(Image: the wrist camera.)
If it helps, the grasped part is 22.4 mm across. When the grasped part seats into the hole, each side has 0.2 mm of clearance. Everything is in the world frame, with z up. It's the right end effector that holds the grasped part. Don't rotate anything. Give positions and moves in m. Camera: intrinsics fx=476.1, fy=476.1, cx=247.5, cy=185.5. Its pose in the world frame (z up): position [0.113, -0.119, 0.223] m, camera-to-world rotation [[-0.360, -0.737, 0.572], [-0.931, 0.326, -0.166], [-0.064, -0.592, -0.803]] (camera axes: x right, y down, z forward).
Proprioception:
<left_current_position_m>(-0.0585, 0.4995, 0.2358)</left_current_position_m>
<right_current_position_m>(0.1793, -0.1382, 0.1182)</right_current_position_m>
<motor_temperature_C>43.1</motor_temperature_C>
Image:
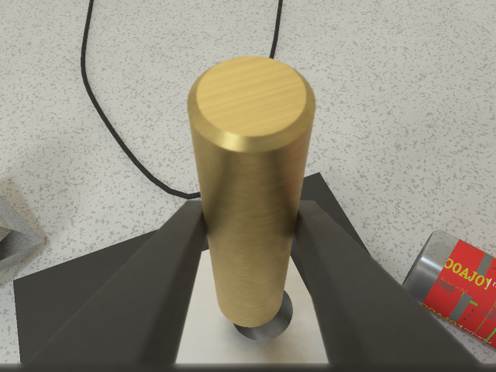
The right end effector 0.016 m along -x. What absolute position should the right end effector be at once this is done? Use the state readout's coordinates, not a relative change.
(0.1633, -0.1382, 0.1182)
